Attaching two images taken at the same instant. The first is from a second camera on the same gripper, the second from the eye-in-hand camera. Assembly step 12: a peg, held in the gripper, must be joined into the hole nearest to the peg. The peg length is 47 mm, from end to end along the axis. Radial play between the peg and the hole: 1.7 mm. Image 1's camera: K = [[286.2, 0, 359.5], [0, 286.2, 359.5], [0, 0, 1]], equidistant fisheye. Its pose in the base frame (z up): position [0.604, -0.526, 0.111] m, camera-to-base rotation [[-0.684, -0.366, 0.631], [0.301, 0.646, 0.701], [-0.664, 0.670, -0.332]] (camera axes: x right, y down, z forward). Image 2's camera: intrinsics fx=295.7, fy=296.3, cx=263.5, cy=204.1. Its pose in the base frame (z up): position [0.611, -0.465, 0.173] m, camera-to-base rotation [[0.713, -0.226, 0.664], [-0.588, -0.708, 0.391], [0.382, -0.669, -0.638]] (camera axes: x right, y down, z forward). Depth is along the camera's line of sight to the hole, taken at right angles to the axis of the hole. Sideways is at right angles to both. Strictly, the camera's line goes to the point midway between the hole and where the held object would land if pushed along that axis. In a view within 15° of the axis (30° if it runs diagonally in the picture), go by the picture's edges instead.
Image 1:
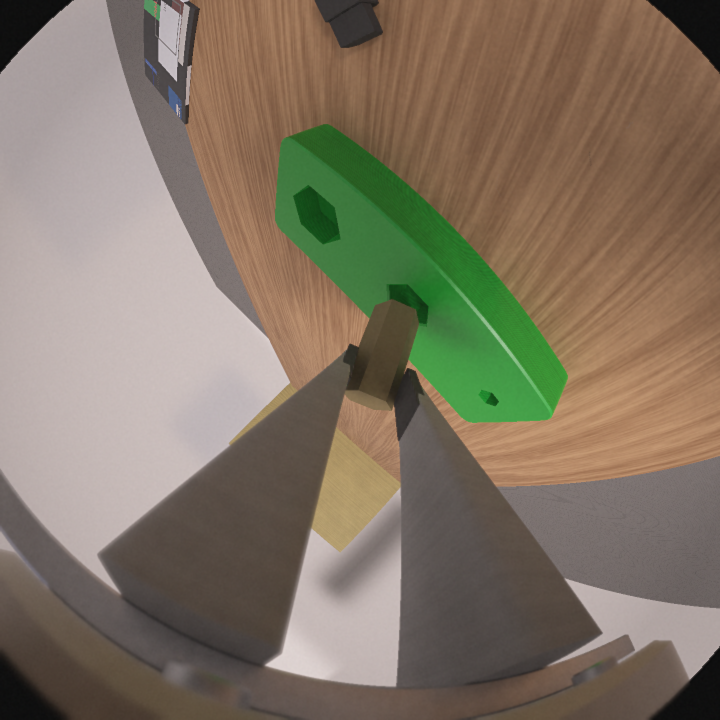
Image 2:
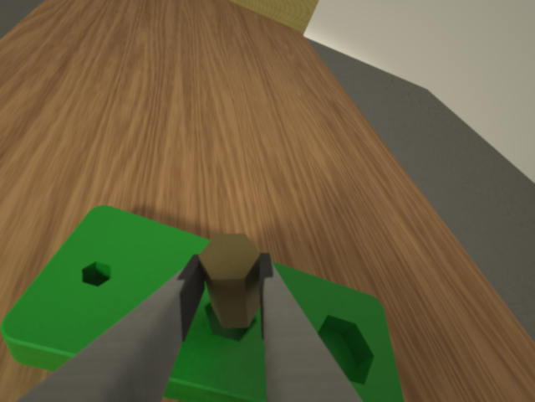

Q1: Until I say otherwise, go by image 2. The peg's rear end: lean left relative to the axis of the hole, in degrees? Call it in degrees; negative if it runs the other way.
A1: +17

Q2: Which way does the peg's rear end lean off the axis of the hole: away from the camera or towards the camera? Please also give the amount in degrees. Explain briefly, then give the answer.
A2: Leading end at (236, 306)
30 mm back along its center line: (232, 277)
If it were straight, that would be at (257, 277)
The difference has a component of 12.6 px towards the camera
At about 1.85 px/mm, that's 12.6 / 1.85 = 6.8 mm
Its rear end leans asin(6.8 / 30) = 13° that way, so its leading end points away from the camera
=> towards, 13°

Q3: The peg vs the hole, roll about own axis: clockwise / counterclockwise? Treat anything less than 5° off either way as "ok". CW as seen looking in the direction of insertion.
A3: counterclockwise

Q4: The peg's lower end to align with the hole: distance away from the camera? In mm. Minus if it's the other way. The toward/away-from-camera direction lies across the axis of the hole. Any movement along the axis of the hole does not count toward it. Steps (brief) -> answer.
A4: Image 2: leading end at (236, 306), hole at (231, 313)
Image 1: leading end at (397, 314), hole at (406, 305)
Let g be the gap along the axis, d the offset away from image 2's camera, and s the offset to the right in image 2
s ≈ 0.1 mm
In image 2 it looks 4.0 mm out along the axis: 0.5 g + 0.86 d = 4.0
In image 1 it looks 6.8 mm out along the axis: 0.83 g + 0.5 d - 0.24 s = 6.8
Solving: g = 8.3 mm, d = -0.2 mm
=> +0.2

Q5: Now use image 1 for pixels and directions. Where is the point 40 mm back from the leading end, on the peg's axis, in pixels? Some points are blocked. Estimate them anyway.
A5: (372, 385)

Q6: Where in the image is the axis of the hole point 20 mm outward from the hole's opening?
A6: (382, 329)

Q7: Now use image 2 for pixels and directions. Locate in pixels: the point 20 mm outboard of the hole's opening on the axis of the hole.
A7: (243, 295)

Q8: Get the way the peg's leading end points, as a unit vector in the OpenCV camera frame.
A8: [-0.01, 0.69, 0.73]

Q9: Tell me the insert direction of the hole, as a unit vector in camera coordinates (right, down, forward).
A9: [-0.38, 0.67, 0.64]

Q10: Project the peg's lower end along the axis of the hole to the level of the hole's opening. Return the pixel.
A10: (231, 313)

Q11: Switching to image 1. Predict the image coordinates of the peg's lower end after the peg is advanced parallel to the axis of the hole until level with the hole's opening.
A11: (406, 305)

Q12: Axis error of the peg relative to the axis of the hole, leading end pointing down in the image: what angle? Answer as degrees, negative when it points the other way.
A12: -22

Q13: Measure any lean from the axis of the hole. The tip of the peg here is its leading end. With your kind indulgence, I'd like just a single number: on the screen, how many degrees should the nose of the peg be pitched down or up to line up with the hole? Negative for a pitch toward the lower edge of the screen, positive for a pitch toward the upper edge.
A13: -22°
